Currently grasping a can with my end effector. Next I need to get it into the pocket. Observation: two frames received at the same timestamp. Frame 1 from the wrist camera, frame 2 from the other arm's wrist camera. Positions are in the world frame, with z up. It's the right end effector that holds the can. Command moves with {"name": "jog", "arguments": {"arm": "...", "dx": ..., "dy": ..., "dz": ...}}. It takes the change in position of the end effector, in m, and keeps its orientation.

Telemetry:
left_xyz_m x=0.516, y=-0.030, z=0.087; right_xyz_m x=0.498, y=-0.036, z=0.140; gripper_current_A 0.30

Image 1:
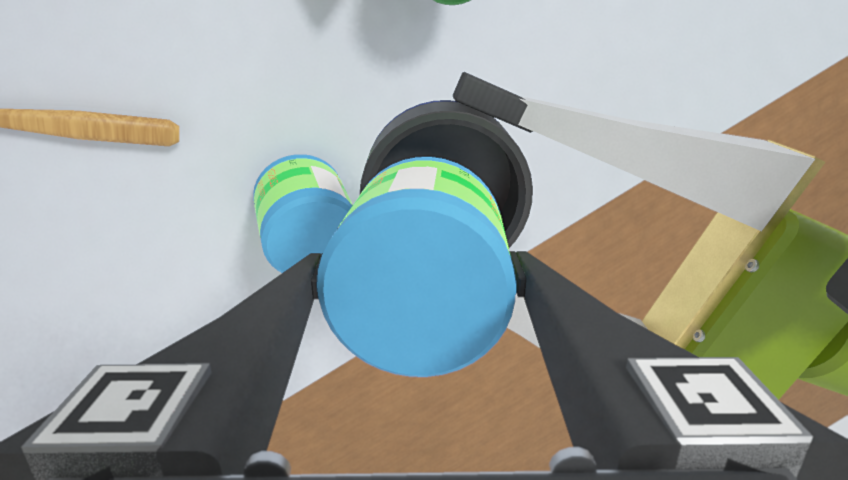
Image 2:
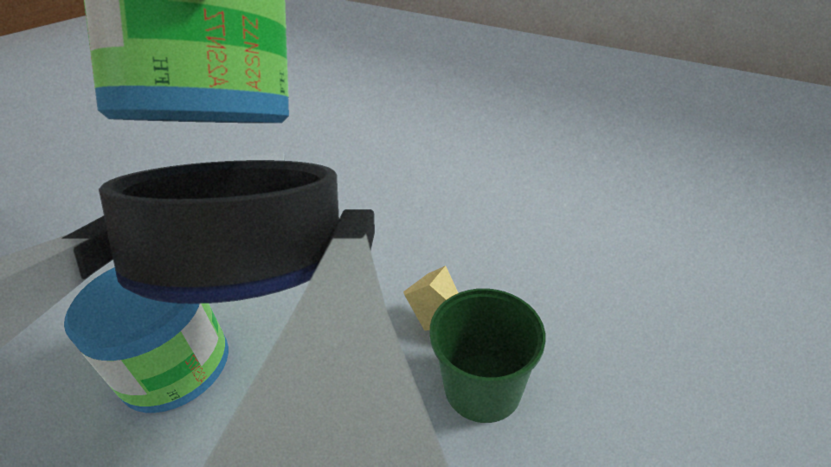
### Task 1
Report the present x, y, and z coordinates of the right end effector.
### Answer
x=0.498, y=-0.036, z=0.140
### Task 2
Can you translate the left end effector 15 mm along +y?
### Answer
{"name": "jog", "arguments": {"arm": "left", "dx": 0.000, "dy": 0.015, "dz": 0.000}}
